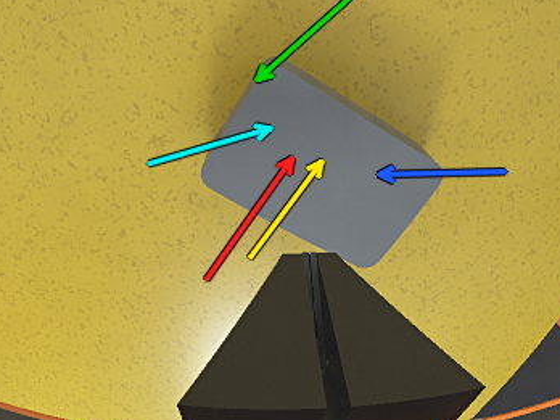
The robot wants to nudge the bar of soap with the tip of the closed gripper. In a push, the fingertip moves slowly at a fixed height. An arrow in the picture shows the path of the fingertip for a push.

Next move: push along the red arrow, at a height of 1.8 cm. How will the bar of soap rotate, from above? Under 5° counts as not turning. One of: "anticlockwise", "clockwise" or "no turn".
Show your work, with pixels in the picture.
The push goes from (207, 278) to (291, 158).
In the picture, it goes mostly up.
The center of mass is at (322, 166). Projected to the push's height, it's at (324, 172).
The push's line passes left of the center of mass.
Pushing up, left of the center of mass, turns it clockwise.
Answer: clockwise
